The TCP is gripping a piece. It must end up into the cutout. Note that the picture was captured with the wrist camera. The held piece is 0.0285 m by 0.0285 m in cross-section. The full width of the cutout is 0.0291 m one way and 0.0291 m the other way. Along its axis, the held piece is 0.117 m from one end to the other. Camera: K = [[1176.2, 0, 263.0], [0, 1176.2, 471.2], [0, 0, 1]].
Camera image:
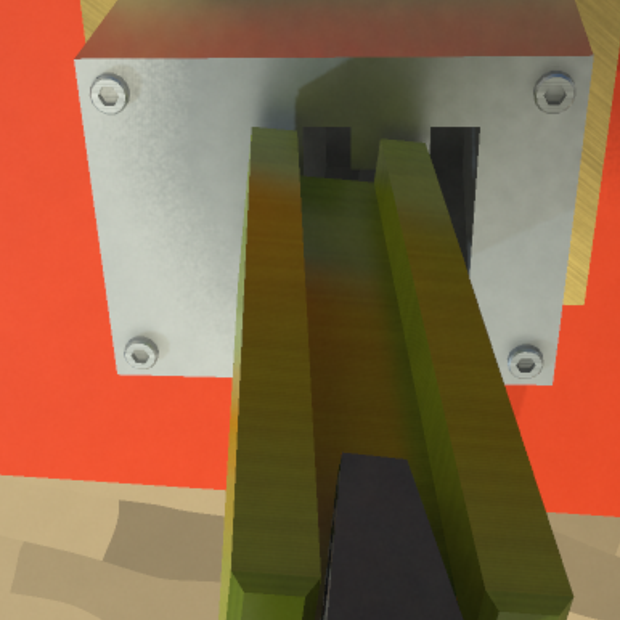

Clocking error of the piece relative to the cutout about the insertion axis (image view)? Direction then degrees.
CW 7 deg
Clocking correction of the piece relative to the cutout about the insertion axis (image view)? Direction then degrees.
CCW 7 deg
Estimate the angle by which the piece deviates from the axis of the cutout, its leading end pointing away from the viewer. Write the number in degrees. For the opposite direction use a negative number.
4
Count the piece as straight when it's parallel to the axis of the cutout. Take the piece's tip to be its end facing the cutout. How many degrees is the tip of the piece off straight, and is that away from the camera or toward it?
4°, away from the camera
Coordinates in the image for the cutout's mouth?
[388, 209]
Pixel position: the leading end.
[327, 214]
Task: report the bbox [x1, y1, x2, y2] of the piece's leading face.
[245, 133, 414, 289]
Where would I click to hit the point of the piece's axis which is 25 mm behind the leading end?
[334, 276]
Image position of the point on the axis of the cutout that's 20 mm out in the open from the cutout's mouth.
[385, 262]
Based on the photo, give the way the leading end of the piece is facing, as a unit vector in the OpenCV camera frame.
[0.01, -0.56, 0.83]
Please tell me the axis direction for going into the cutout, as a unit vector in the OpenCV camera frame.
[0.11, -0.60, 0.79]
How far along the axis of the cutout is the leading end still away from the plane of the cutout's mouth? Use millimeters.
4 mm
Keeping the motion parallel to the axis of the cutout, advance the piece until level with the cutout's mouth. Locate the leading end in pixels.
[329, 205]
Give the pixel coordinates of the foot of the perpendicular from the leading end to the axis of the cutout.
[388, 218]
